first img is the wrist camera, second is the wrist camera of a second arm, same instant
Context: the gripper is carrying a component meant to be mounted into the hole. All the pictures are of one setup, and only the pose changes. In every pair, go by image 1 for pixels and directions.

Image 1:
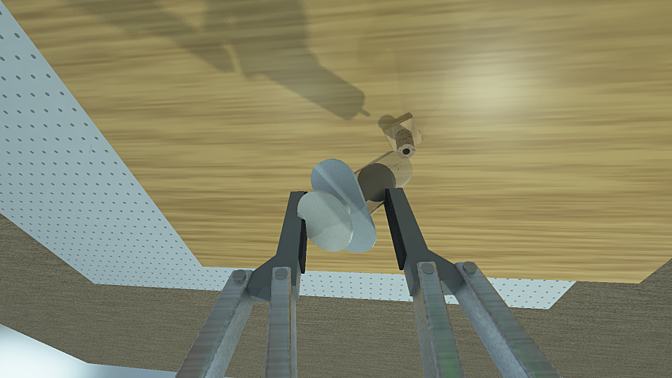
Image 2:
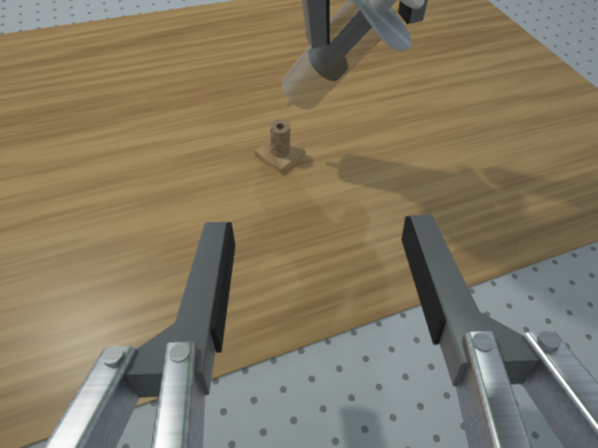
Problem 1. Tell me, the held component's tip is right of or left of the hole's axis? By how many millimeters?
left, 4.5 mm
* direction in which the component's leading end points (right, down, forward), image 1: [0.56, -0.36, 0.75]

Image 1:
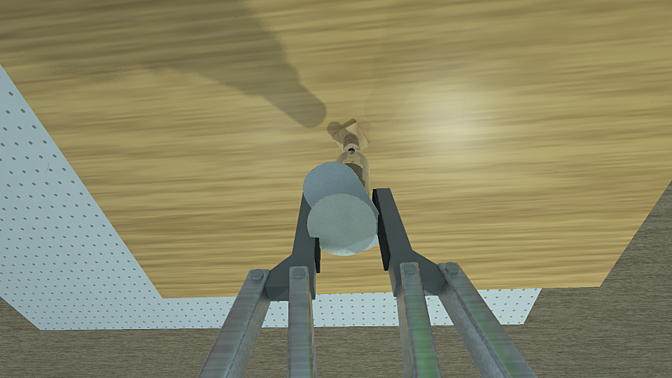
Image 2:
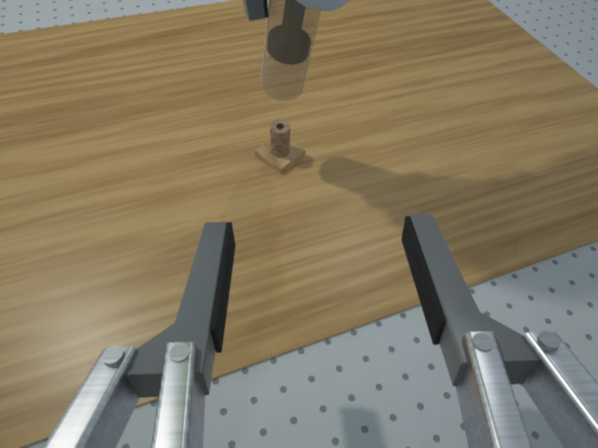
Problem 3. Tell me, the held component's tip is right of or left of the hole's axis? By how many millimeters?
right, 0.4 mm
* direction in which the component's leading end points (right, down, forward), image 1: [0.11, -0.39, 0.91]
